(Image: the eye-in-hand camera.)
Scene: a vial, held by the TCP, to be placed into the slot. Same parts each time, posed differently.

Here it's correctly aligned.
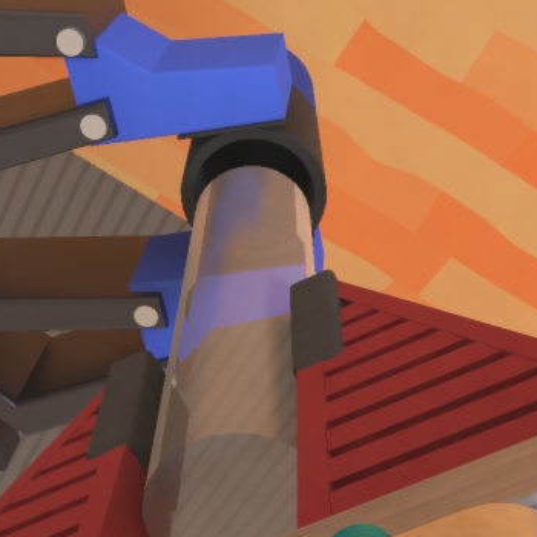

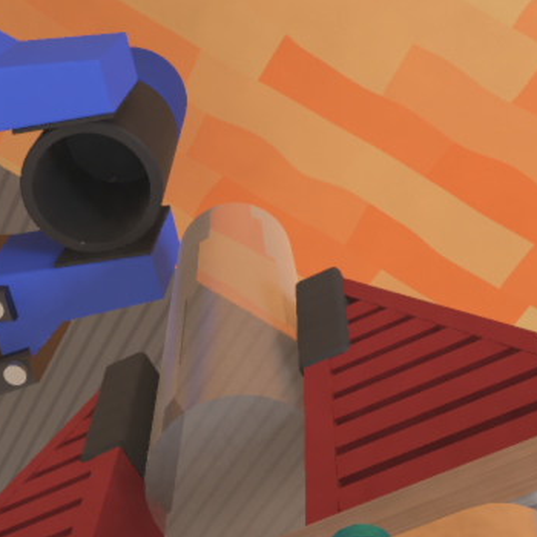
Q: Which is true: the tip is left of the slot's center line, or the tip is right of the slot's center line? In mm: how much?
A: right, 27.8 mm

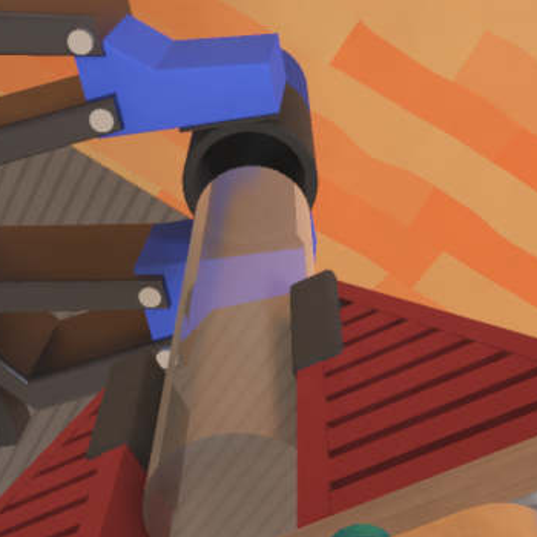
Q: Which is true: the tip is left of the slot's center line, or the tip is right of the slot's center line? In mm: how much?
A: right, 0.8 mm

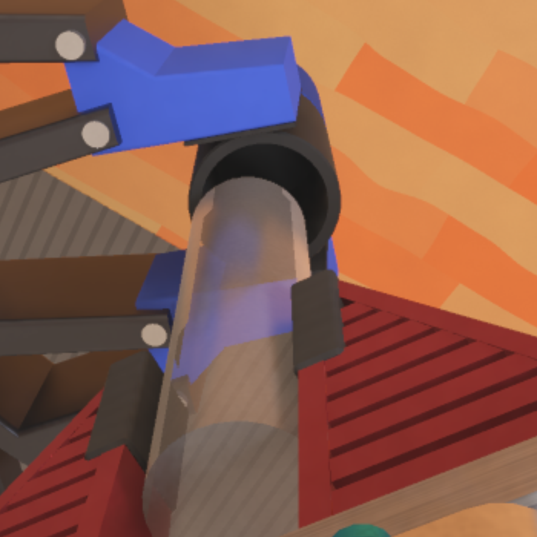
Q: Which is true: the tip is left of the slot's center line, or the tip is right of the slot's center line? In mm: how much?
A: left, 2.8 mm

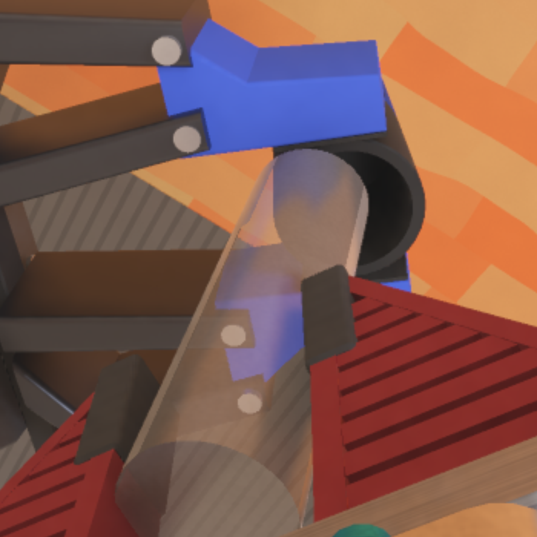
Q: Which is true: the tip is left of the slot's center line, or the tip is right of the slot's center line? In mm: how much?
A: left, 6.2 mm

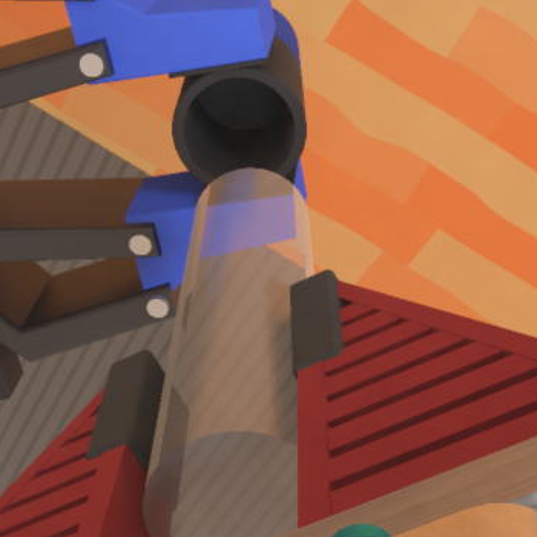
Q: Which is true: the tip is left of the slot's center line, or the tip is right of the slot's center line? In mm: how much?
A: right, 3.4 mm

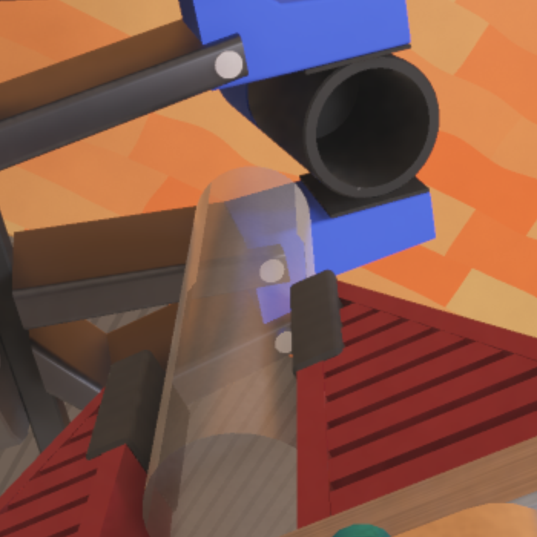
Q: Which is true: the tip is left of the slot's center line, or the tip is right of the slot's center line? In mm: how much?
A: left, 23.7 mm
